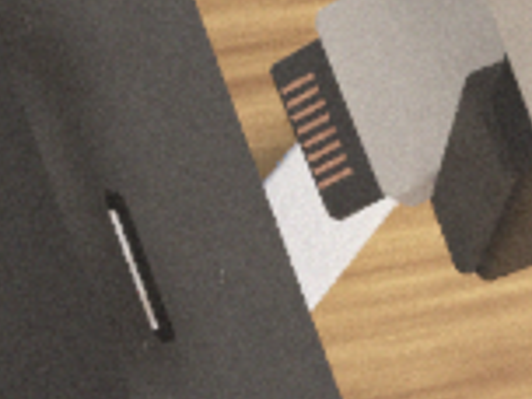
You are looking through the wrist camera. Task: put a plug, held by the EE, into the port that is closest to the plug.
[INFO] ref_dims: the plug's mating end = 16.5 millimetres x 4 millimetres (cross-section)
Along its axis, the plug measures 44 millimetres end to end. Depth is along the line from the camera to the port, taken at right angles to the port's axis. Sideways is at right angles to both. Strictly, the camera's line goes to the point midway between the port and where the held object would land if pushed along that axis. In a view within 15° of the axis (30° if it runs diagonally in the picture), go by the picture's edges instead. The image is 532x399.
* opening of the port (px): (139, 266)
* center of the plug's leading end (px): (304, 144)
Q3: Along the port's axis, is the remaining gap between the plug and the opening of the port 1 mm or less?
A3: no
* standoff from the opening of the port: 2.3 cm
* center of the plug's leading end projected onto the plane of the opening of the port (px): (119, 241)
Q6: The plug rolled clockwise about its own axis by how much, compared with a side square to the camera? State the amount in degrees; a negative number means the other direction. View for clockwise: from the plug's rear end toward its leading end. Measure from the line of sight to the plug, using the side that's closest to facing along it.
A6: 17
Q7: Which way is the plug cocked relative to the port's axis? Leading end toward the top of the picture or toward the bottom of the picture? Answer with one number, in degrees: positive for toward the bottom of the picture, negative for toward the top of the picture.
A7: 1
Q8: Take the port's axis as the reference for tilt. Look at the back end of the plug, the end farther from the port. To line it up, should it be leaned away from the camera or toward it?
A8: Toward it
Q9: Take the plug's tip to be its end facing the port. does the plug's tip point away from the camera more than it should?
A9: no
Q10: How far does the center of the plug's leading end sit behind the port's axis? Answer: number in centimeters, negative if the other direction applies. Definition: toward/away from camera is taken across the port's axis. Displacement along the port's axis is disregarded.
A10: -0.2
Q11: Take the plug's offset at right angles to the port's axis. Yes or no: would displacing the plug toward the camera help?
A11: No
